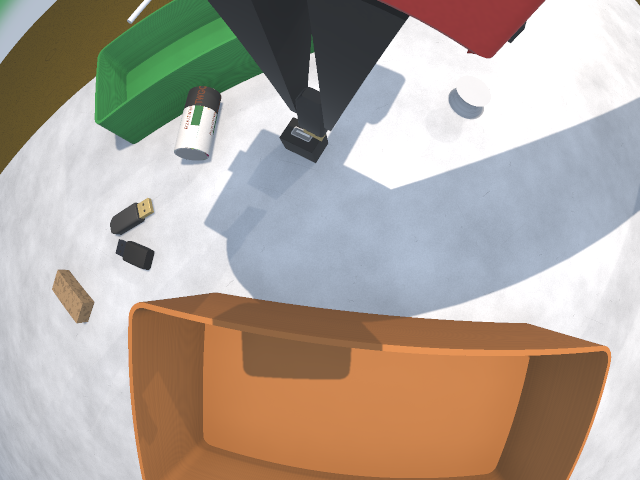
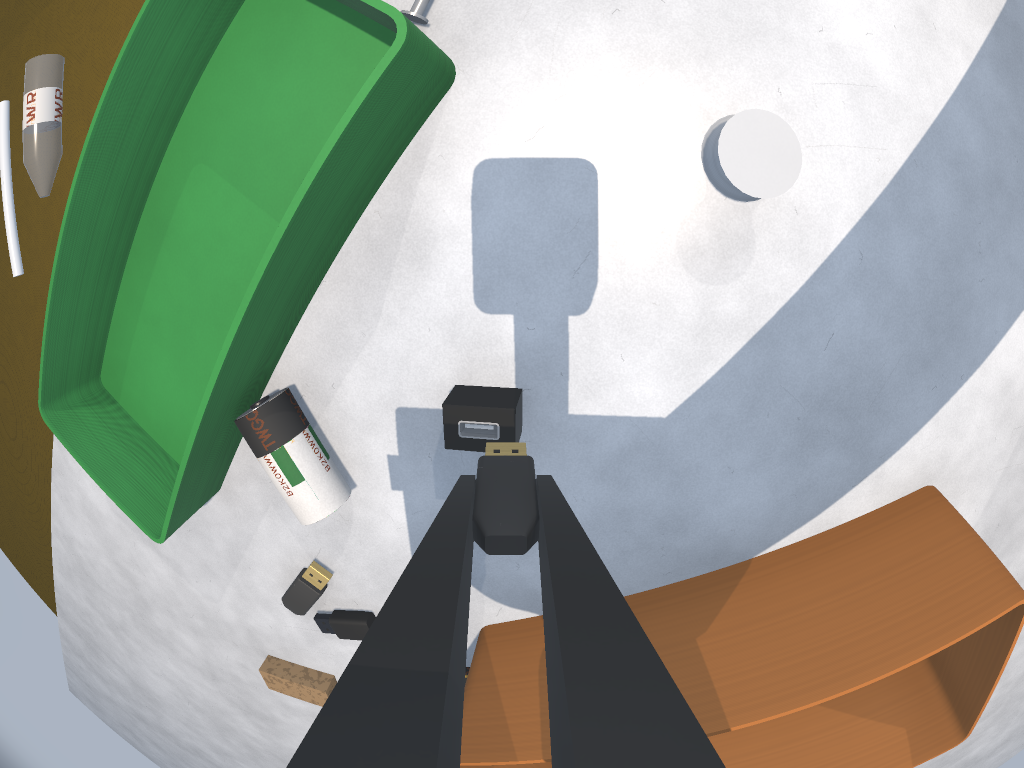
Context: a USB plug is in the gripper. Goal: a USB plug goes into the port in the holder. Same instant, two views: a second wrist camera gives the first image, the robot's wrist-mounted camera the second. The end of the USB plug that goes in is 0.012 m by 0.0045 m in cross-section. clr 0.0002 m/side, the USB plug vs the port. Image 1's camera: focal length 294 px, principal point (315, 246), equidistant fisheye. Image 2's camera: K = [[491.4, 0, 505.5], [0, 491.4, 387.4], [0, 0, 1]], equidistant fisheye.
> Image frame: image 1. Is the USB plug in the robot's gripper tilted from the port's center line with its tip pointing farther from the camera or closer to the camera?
farther

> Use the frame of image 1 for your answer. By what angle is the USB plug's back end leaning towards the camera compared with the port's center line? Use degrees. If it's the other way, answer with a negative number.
6.8

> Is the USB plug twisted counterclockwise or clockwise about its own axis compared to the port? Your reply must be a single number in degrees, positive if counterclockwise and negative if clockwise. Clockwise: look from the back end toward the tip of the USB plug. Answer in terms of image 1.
-0.2

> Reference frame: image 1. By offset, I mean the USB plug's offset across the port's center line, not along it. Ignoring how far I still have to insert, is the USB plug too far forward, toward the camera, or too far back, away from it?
It's too far forward.

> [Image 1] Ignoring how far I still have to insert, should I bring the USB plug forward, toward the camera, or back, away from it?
I should bring it back.

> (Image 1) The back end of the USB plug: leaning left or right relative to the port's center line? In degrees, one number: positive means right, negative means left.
5.9

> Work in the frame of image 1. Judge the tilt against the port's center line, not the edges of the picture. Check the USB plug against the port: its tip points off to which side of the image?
Left
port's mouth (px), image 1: (302, 134)
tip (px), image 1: (314, 133)
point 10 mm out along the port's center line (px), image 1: (299, 126)
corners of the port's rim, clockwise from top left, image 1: (295, 127), (312, 134), (308, 141), (291, 133)
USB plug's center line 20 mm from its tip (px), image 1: (314, 119)
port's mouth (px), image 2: (478, 430)
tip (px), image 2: (505, 448)
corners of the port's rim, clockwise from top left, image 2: (459, 422), (497, 424), (497, 438), (460, 435)
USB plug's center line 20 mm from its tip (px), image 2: (505, 484)
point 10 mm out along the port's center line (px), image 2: (472, 444)
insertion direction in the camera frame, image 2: [0.16, -0.37, 0.92]
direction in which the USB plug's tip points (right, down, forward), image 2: [0.00, -0.37, 0.93]
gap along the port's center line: 10.5 mm
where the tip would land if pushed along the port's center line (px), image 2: (511, 433)
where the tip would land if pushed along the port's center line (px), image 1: (316, 141)

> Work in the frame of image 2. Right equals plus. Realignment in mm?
-10.0 mm

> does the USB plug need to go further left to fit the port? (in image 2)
yes
